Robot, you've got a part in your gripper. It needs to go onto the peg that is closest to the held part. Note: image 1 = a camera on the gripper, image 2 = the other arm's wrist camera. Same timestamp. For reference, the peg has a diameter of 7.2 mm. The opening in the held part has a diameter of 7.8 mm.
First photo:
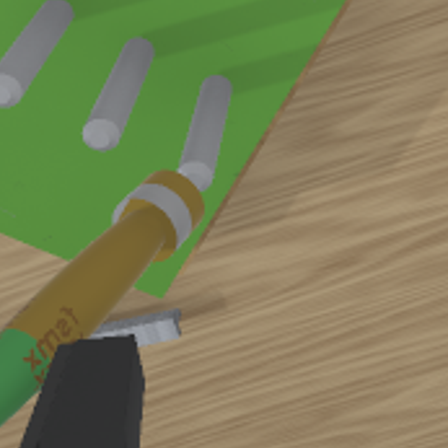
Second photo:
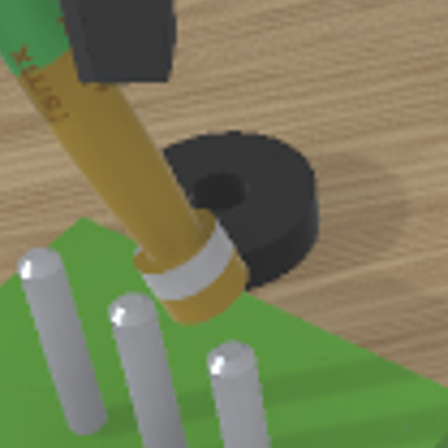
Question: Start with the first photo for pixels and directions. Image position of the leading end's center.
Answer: [174, 199]
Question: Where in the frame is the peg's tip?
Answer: [193, 181]
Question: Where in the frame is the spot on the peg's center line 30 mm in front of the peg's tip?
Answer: [168, 282]
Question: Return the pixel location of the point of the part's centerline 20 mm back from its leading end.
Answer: [112, 264]
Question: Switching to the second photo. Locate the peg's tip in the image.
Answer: [229, 351]
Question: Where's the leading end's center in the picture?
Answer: [209, 292]
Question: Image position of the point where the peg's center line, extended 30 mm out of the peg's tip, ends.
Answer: [200, 189]
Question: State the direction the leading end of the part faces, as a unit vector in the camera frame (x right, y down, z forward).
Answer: [0.43, 0.62, 0.66]
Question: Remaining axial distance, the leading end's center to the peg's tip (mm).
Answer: 9 mm
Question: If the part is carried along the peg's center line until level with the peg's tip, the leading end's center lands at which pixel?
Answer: [218, 339]
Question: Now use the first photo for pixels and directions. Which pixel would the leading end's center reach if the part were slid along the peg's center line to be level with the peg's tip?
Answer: [181, 171]
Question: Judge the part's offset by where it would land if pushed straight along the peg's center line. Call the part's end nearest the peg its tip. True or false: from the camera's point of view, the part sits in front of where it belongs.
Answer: True
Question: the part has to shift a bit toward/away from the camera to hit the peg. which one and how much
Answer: away, 2 mm
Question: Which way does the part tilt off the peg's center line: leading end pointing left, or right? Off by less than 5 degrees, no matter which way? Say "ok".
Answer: right
